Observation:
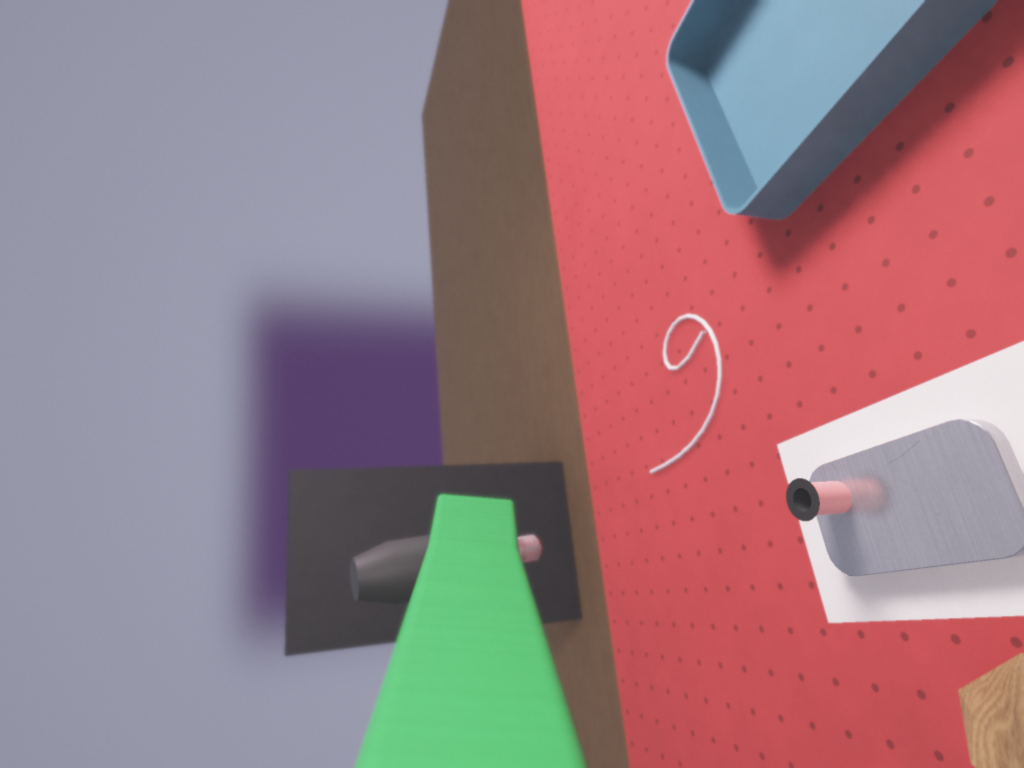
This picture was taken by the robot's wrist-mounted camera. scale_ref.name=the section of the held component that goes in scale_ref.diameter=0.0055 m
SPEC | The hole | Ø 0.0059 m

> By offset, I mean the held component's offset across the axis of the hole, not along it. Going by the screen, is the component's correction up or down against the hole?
The correction is up on the screen.

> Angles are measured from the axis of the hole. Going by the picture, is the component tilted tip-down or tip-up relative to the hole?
tip-up

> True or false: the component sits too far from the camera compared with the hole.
True

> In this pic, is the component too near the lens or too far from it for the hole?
Too far

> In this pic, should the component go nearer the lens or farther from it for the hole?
Nearer

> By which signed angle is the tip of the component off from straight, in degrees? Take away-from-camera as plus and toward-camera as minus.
+7.0°

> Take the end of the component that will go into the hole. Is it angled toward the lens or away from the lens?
Away from the lens

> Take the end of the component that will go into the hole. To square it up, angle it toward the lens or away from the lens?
Toward the lens
